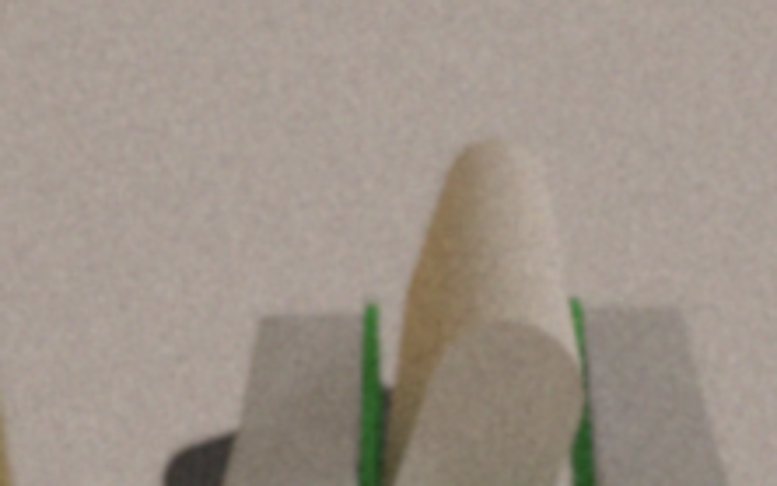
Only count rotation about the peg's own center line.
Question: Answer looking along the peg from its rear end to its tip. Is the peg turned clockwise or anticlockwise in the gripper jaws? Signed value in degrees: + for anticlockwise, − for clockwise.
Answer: -20
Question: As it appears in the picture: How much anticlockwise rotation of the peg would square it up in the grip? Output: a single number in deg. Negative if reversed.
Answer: 20
